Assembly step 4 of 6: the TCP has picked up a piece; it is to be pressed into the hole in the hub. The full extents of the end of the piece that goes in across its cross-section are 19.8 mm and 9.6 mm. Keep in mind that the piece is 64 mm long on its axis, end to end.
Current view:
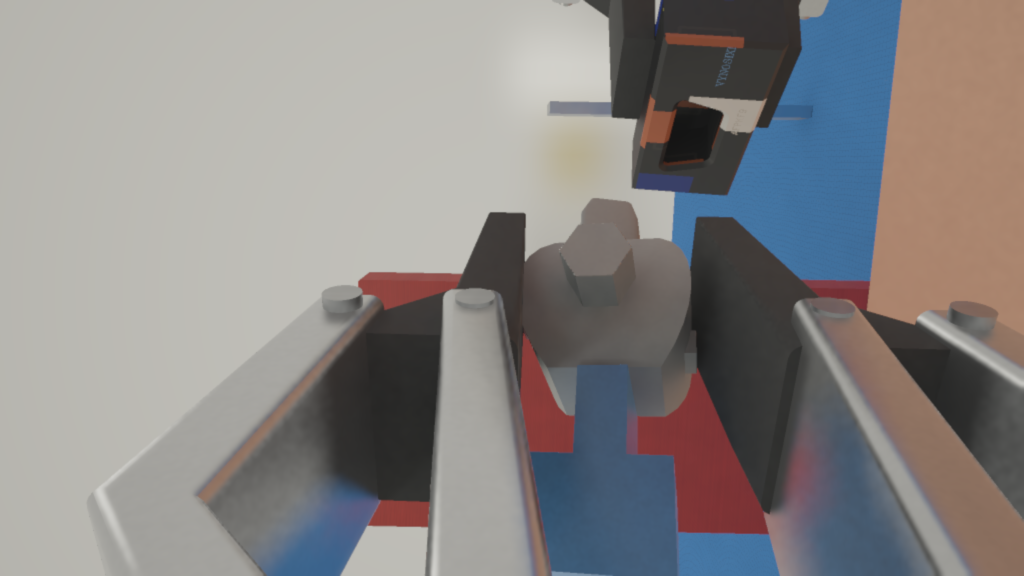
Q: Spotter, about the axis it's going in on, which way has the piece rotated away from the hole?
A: Counterclockwise

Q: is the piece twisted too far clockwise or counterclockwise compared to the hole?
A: counterclockwise

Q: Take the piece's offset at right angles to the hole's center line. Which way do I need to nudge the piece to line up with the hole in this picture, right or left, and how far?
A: Right, 15 mm

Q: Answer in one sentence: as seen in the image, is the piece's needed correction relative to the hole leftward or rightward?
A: Its needed correction is rightward.

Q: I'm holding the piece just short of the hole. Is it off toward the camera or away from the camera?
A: It's off toward the camera.

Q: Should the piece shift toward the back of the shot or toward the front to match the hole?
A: Toward the back

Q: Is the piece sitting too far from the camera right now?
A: No
